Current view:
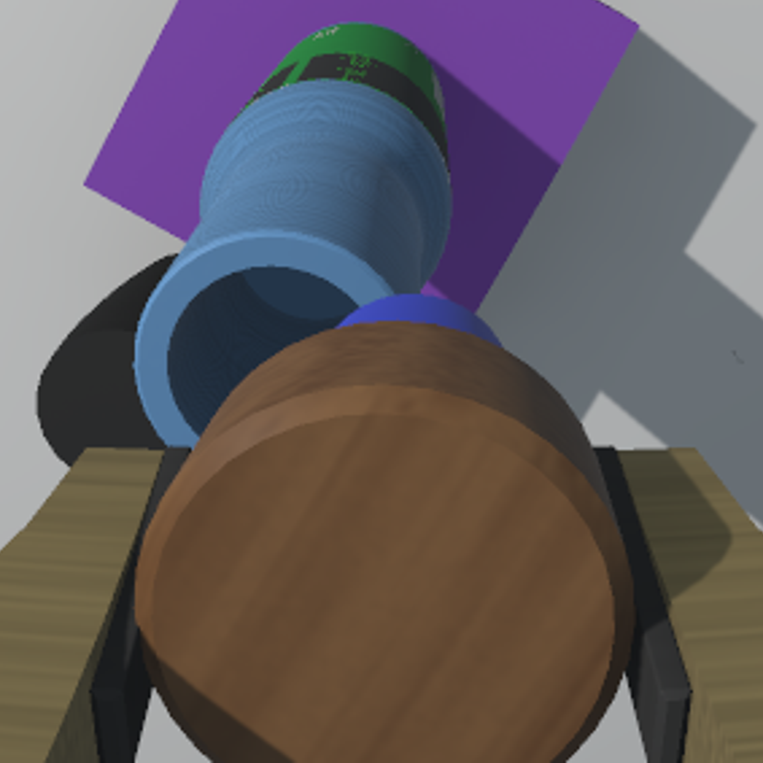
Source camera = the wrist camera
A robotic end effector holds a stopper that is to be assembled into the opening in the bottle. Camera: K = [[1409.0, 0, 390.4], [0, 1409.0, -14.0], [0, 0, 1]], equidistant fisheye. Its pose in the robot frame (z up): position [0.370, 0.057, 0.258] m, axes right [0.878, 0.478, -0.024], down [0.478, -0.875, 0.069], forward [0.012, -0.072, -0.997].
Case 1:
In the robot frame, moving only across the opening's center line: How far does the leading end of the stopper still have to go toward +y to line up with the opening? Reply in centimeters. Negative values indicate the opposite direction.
-0.60
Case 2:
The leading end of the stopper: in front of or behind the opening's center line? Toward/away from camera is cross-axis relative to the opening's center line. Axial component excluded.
in front
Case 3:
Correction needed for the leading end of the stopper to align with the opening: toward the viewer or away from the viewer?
away
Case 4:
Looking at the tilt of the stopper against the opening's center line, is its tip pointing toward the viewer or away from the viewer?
away
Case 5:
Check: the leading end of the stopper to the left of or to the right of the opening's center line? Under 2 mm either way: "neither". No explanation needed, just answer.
right
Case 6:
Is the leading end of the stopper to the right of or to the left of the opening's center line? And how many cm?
1.02 cm right
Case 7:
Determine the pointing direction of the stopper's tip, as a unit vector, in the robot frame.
[0.07, -0.07, -1.00]
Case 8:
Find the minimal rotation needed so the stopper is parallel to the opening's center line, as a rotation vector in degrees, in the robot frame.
[4, 4, 0]
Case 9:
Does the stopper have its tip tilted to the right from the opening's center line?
yes
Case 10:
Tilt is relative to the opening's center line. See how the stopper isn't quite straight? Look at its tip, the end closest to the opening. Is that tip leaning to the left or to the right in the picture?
Right
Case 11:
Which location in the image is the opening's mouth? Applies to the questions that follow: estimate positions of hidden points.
(274, 370)
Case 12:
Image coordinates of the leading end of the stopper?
(412, 391)
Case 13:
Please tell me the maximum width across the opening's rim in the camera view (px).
219
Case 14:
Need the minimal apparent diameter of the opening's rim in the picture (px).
201
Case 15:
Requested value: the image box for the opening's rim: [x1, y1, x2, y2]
[167, 267, 383, 469]
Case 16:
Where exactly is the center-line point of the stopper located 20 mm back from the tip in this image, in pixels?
(401, 481)
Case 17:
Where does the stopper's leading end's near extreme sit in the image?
(430, 295)
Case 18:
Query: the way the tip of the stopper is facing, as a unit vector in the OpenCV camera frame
[0.05, 0.02, 1.00]
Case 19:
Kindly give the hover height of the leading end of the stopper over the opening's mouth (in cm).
0.70
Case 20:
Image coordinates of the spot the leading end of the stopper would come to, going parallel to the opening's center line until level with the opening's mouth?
(413, 359)
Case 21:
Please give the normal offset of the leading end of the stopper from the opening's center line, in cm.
1.06
